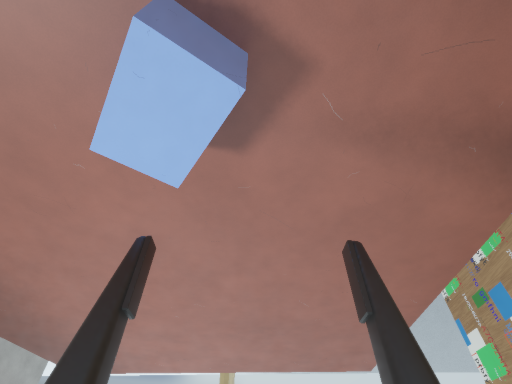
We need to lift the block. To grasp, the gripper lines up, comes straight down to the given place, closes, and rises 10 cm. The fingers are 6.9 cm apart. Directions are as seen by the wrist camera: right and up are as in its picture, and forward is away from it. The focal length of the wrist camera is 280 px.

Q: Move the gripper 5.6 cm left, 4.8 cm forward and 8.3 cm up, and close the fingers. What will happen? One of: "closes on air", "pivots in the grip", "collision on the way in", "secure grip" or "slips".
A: collision on the way in
